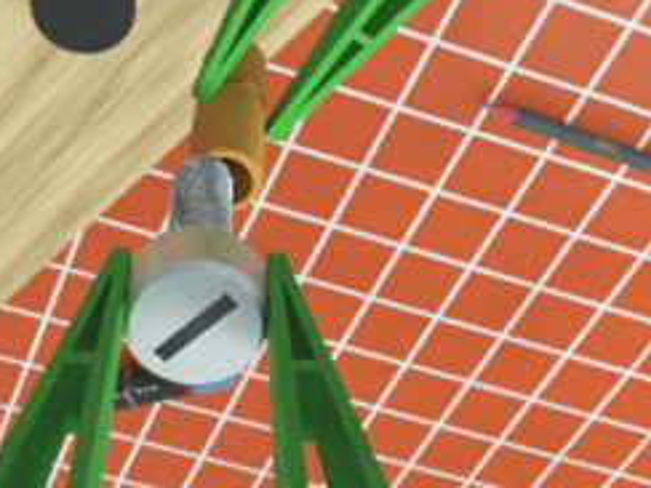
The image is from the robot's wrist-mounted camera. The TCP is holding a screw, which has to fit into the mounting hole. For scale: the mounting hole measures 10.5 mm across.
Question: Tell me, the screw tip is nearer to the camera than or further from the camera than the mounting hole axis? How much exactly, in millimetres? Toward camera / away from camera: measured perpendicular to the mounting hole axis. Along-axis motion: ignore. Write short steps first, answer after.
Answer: Tip at [202, 179], mounting hole at [222, 182]
Gap along the axis ≈ 3.1 mm
Pushed straight in, it lands at [203, 168]
Its miss has a component of 11.3 px nearer to the camera
Scale that way ≈ 4.77 px/mm
Offset = 11.3 / 4.77 = 2.4 mm
=> 2.4 mm nearer

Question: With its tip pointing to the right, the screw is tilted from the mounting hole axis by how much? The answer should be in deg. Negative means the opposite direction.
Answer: -3

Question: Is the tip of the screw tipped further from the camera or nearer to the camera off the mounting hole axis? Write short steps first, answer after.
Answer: If it were straight, the screw would be seen about 38° from end-on
It's seen about 30° from end-on
Its back end leans 38 - 30 = 8° nearer to the camera, so its tip points further from the camera
=> further
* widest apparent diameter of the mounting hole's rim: 61 px
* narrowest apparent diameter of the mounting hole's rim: 49 px
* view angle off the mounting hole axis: 38°
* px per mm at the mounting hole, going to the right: 5.9
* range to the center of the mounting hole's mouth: 16.4 cm
